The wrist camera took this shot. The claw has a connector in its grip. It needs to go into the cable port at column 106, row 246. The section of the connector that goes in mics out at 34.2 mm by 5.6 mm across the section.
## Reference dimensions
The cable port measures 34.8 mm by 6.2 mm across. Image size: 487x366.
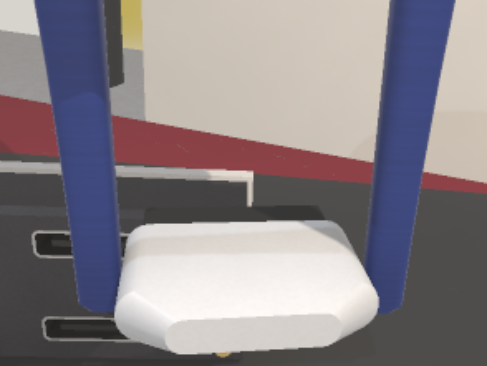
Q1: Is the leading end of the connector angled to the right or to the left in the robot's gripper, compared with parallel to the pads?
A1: Left
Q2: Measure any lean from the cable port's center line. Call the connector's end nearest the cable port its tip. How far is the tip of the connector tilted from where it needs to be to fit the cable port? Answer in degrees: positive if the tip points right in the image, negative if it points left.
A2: -5°
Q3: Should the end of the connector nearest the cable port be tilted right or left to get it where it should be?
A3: right
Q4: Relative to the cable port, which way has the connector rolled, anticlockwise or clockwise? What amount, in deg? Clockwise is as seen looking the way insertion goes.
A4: Anticlockwise, 1°
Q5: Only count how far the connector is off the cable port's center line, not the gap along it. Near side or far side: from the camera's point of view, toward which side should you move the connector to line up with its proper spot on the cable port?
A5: Far side
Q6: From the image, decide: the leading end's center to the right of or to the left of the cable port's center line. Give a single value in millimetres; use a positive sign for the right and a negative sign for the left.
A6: +24.9
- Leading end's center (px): (234, 219)
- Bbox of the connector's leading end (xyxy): [144, 204, 320, 234]
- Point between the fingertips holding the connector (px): (243, 305)
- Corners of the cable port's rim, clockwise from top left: (34, 232), (176, 237), (176, 258), (36, 255)
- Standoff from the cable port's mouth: 32.5 mm
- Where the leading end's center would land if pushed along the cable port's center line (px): (237, 165)
